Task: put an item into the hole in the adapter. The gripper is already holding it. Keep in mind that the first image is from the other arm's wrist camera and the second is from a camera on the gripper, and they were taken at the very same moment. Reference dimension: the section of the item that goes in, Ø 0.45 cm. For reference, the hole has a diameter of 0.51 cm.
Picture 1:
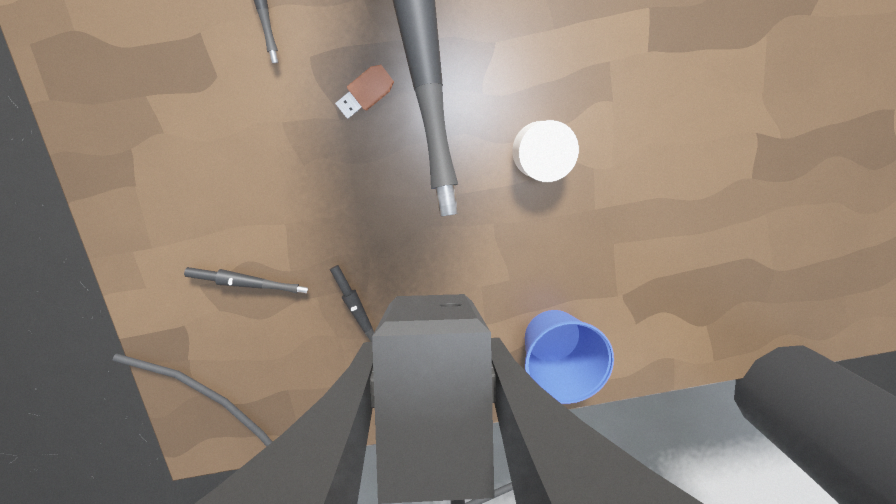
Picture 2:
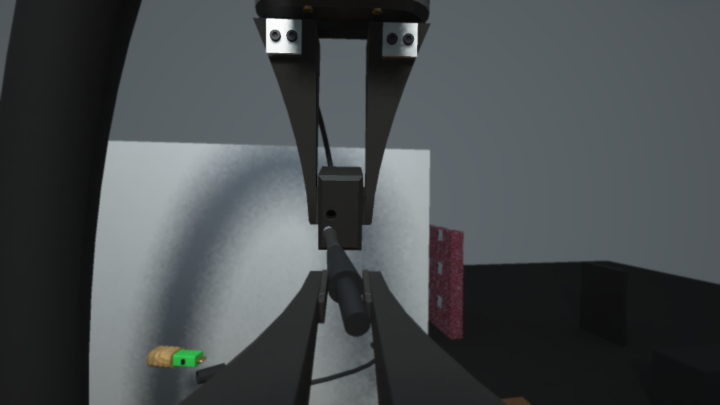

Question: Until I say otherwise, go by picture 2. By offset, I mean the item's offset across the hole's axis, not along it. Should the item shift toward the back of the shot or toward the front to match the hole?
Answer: Toward the front

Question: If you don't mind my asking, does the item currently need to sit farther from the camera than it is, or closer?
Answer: closer

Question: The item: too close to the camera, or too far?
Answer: Too far

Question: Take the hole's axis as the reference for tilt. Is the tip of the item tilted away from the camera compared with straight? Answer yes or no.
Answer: yes

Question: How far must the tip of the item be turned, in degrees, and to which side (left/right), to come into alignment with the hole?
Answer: 8 degrees, right
